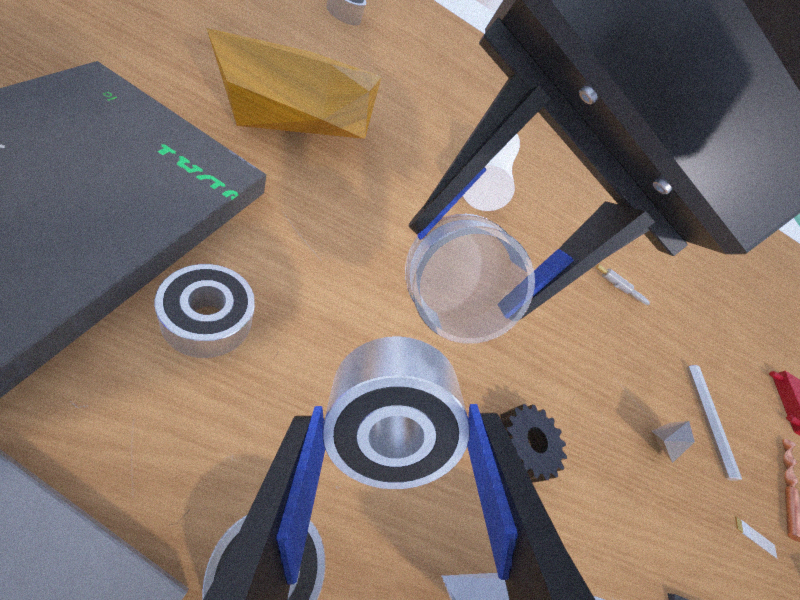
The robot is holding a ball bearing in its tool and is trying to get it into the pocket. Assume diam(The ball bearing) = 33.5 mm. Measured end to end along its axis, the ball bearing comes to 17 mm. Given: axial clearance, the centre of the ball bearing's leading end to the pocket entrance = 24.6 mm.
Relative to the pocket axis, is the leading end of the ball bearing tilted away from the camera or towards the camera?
Towards
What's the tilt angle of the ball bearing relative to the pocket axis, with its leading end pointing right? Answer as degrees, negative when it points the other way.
1.5
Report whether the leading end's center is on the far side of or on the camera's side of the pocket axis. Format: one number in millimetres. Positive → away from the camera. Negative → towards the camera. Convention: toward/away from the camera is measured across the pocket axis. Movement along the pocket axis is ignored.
12.8
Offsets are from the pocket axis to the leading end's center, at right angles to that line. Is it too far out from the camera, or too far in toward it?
Too far out from the camera, 12.8 mm.
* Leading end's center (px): (395, 391)
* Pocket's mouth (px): (473, 288)
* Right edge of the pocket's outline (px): (527, 272)
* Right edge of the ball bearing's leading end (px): (456, 375)
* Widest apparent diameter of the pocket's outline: 111 px
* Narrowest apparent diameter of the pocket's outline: 101 px
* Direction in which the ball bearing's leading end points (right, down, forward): [-0.02, -0.40, 0.92]
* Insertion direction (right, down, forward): [-0.02, -0.32, 0.95]
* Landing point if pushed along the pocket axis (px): (394, 349)
